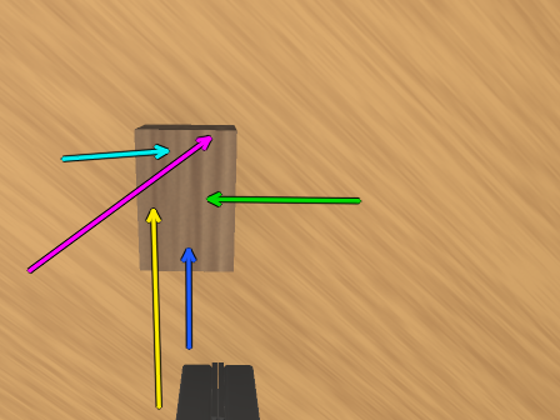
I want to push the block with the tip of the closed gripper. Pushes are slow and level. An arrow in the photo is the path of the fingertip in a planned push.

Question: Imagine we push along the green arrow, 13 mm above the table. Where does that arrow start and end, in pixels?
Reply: From [358, 200] to [209, 199]

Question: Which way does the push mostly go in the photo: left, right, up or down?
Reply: left

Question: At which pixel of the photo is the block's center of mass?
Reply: [188, 195]

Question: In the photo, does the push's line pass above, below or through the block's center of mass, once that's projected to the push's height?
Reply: Through it

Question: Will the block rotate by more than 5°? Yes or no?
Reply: No
